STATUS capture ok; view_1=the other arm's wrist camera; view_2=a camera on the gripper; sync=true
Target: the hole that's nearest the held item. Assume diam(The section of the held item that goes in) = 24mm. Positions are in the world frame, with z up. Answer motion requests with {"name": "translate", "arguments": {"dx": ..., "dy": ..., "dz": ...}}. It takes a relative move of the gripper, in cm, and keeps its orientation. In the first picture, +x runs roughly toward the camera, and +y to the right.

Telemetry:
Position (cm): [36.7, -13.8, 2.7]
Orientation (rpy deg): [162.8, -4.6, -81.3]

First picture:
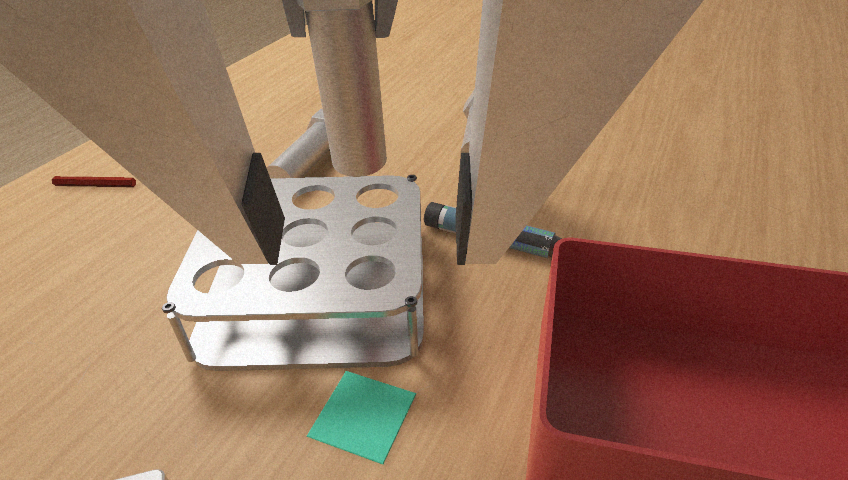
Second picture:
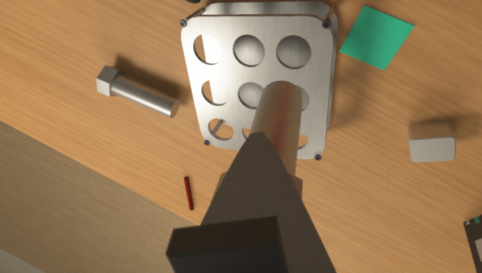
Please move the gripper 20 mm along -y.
{"name": "translate", "arguments": {"dx": 0.0, "dy": -2.0, "dz": 0.0}}
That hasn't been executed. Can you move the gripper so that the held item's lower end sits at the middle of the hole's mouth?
{"name": "translate", "arguments": {"dx": -0.7, "dy": -0.2, "dz": -7.4}}
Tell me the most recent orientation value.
[162.8, -4.6, -81.3]
